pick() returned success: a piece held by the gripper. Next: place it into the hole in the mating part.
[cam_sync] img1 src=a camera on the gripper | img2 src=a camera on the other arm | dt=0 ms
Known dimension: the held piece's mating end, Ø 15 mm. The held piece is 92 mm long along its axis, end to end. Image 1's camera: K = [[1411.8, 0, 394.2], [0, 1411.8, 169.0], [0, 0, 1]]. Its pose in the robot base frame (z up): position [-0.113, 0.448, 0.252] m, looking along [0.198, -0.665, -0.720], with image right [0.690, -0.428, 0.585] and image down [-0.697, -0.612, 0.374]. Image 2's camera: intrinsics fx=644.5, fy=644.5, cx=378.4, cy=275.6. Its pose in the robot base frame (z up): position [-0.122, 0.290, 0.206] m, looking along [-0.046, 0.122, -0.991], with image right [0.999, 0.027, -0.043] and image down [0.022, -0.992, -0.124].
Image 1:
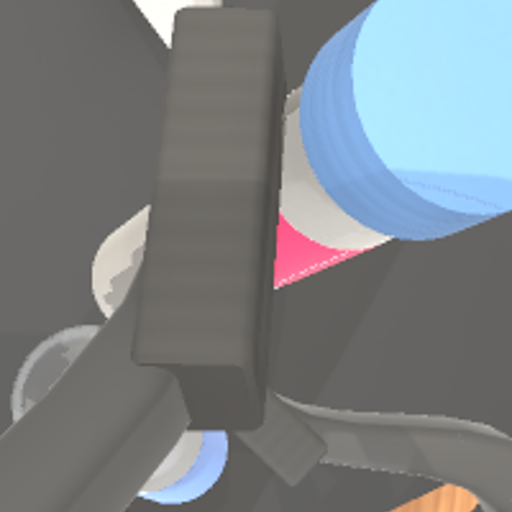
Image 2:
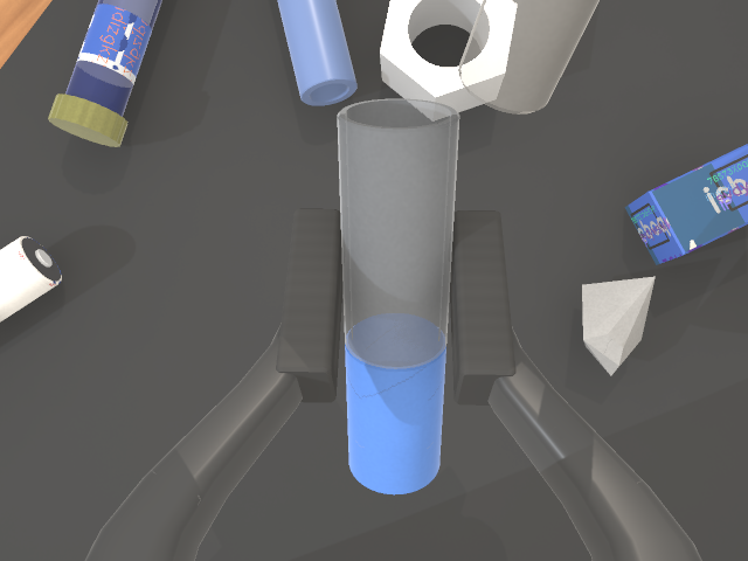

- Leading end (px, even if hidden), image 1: (148, 279)
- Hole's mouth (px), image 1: (85, 398)
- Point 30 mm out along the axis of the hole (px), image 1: (24, 363)
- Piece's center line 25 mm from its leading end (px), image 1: (203, 246)
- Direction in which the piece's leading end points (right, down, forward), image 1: [-0.40, 0.22, 0.89]
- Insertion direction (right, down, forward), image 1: [0.01, 0.28, 0.96]
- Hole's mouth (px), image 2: (398, 112)
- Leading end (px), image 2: (501, 87)
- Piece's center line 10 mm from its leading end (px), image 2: (527, 29)
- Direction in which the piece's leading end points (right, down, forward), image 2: [-0.23, 0.64, 0.73]
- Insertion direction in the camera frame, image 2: [0.00, 0.88, 0.48]
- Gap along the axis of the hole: 2.9 mm
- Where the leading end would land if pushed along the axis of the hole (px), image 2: (500, 106)
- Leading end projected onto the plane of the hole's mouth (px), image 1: (152, 284)
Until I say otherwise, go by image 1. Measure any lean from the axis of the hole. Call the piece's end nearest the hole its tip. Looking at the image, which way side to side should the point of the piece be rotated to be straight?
Right
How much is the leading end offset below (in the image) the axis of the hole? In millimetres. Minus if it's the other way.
-14.8
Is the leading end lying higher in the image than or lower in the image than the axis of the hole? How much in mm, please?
14.8 mm higher
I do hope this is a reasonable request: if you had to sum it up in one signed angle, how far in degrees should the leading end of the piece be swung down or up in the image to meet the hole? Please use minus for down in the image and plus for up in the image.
-2°
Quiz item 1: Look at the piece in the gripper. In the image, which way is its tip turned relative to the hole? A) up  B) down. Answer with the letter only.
A
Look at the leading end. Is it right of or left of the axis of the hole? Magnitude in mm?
7.8 mm right
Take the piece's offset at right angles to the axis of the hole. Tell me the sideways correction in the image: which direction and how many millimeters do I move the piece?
Left, 7.8 mm
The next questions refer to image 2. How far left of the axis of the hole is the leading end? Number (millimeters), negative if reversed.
-15.8
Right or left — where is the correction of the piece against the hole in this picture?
Left
